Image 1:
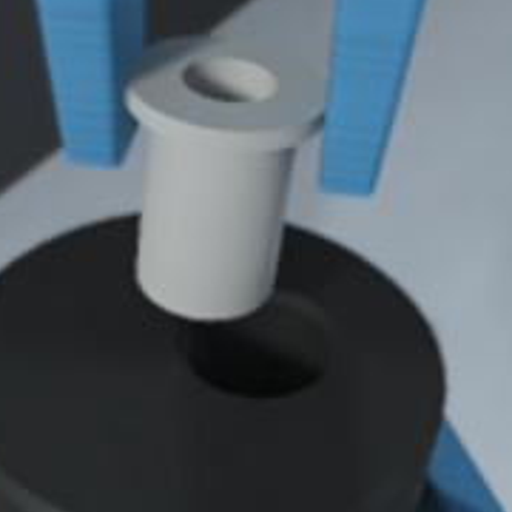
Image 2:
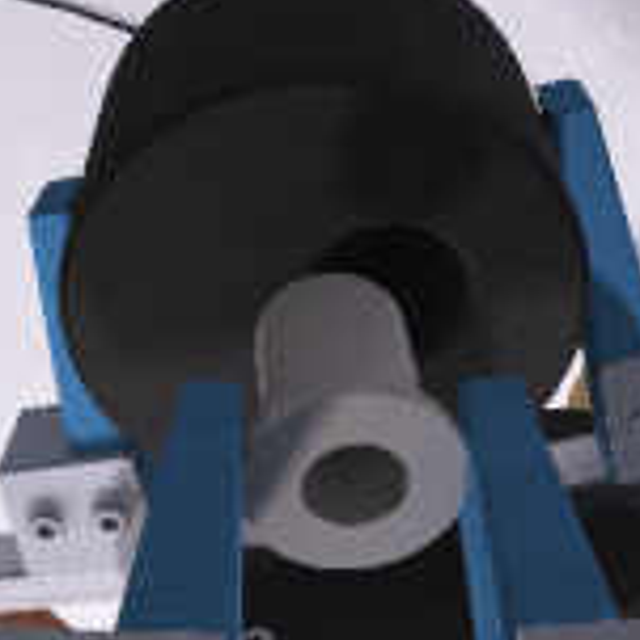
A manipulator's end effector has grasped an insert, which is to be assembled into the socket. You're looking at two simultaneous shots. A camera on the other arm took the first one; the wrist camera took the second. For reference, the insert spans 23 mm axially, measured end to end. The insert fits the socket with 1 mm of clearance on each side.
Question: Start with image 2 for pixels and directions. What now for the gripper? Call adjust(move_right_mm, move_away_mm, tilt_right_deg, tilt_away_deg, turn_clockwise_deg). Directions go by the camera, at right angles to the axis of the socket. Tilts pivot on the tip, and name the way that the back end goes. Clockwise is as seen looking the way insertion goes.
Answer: adjust(6.2, 1.2, -4, 0, 0)
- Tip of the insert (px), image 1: [205, 274]
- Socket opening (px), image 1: [259, 339]
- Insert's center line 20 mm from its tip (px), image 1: [226, 106]
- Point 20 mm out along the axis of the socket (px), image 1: [273, 184]
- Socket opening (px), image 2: [390, 297]
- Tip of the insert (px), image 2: [329, 335]
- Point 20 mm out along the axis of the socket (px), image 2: [405, 417]
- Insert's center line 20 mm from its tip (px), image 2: [351, 465]
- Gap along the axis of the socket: 7.6 mm
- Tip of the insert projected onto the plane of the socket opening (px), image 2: [327, 293]
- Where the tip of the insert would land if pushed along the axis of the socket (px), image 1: [202, 329]

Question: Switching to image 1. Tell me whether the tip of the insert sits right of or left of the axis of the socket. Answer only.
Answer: Left

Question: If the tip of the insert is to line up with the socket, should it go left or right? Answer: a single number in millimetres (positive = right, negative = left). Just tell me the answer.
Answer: 6.2

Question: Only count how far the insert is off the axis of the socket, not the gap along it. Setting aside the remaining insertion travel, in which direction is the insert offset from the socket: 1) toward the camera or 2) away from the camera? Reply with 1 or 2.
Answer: 2

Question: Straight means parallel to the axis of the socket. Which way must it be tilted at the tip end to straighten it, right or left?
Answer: right
